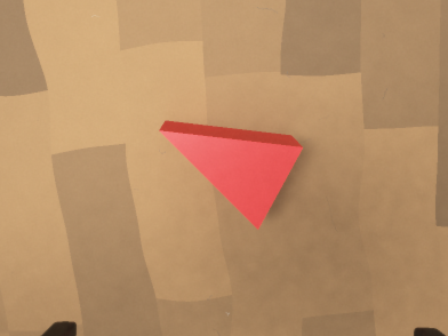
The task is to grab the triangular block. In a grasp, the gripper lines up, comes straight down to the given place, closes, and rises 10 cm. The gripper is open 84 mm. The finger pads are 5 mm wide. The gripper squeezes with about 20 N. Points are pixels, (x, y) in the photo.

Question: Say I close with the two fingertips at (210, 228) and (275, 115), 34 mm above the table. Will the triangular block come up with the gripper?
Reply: Yes
